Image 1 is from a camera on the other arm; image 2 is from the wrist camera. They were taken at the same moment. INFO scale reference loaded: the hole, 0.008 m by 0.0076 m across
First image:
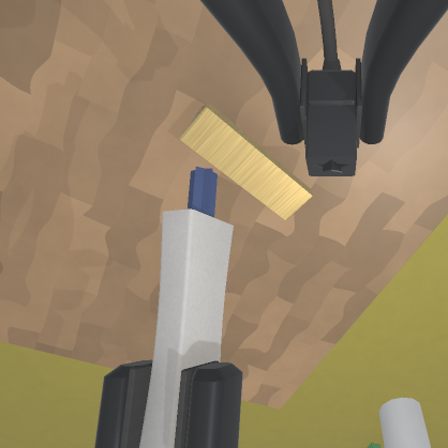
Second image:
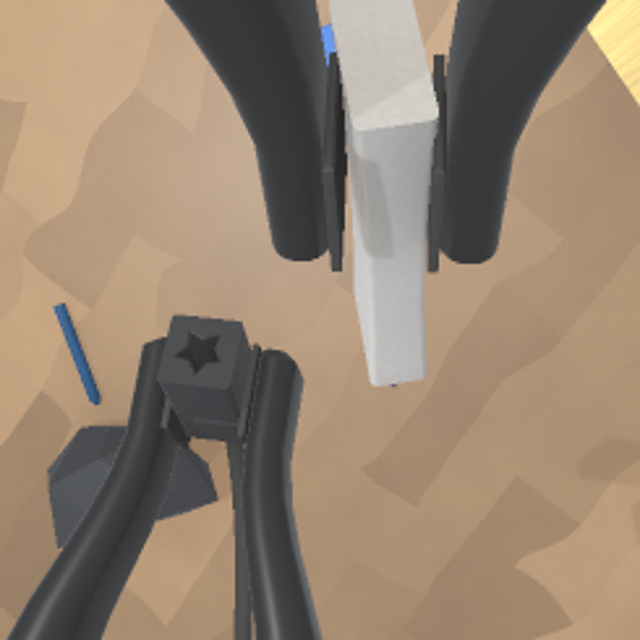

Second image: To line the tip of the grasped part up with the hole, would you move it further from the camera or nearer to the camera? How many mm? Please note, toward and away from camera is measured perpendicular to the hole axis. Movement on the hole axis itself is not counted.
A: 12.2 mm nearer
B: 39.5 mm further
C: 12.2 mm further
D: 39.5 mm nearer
C
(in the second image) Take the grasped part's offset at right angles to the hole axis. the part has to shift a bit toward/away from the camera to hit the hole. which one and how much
away, 12.2 mm
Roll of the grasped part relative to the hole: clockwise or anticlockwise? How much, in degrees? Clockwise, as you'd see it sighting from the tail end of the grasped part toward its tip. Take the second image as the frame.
17.4° anticlockwise
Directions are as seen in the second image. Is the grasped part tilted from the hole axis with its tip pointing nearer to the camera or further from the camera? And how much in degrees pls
0.7° nearer
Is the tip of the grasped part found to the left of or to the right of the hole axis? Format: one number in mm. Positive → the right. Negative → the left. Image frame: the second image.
29.1
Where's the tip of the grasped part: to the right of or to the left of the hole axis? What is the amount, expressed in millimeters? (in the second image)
29.1 mm right
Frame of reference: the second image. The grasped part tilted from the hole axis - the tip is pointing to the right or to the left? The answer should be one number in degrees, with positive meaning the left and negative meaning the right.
0.7
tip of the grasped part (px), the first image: [204, 170]
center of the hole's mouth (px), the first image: [331, 167]
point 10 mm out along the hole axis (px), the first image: [331, 205]
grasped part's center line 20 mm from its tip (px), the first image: [197, 250]
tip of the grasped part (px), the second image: [391, 371]
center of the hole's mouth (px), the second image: [200, 351]
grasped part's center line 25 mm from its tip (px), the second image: [388, 284]
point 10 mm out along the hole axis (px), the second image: [187, 319]
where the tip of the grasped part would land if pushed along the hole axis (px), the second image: [391, 374]
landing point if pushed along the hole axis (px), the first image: [204, 166]
